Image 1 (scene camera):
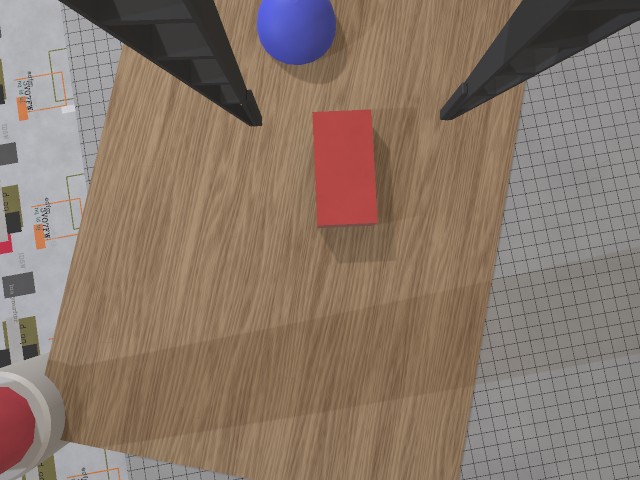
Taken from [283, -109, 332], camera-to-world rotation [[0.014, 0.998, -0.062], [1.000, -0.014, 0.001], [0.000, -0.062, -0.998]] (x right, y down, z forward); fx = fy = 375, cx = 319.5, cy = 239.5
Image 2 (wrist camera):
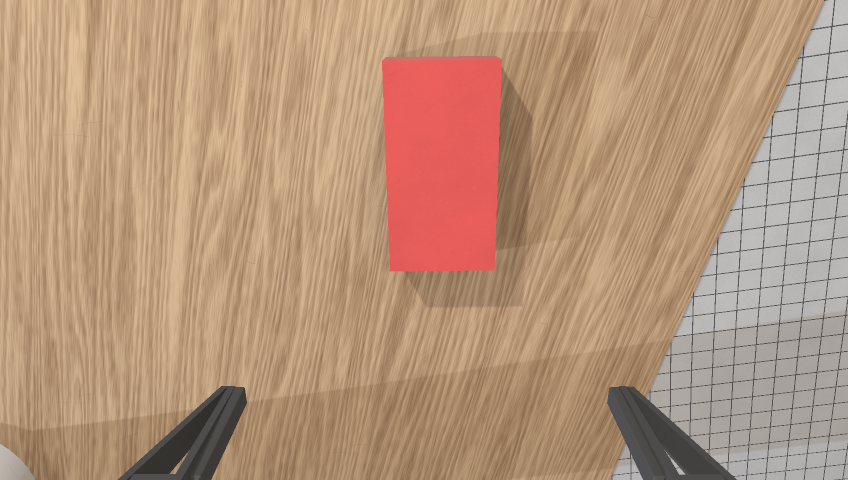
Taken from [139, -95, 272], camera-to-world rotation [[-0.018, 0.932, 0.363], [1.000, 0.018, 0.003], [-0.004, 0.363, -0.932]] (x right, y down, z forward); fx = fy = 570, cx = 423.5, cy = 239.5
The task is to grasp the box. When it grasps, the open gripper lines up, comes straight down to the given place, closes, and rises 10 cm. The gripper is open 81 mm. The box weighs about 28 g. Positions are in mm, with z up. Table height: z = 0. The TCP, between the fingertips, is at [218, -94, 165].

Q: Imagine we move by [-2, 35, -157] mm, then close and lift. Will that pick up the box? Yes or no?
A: No

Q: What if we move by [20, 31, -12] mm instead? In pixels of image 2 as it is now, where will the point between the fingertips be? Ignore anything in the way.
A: [544, 430]

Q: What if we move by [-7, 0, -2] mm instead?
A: [427, 364]

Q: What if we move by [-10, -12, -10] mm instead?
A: [377, 331]

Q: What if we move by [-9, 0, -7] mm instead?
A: [427, 344]

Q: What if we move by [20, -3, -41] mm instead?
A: [414, 364]

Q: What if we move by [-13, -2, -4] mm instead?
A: [419, 334]

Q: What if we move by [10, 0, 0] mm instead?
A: [425, 432]

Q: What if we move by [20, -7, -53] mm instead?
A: [404, 343]
